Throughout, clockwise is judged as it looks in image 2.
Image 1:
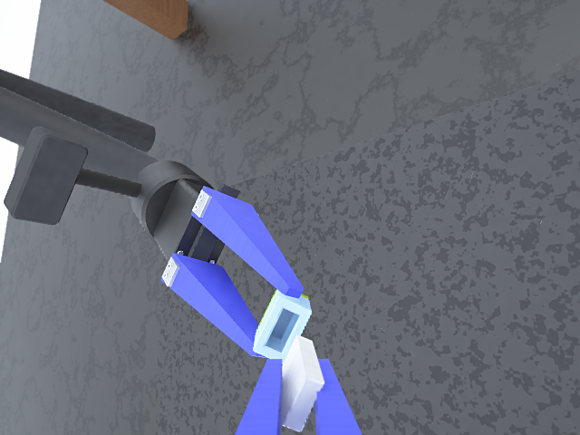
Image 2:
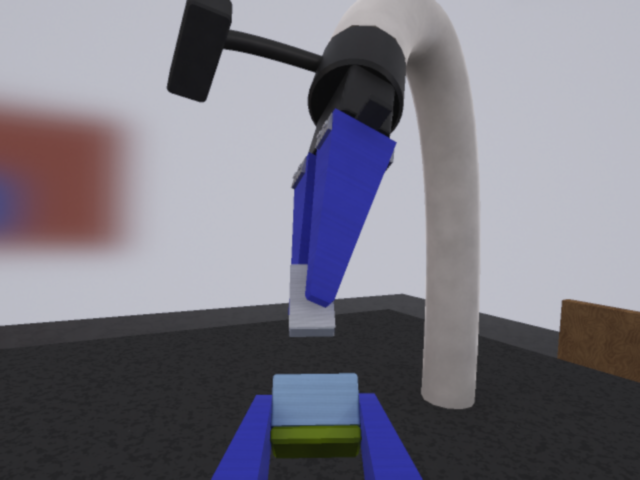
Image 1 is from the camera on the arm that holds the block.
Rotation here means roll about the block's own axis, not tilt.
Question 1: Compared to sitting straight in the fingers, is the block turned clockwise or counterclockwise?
Counterclockwise
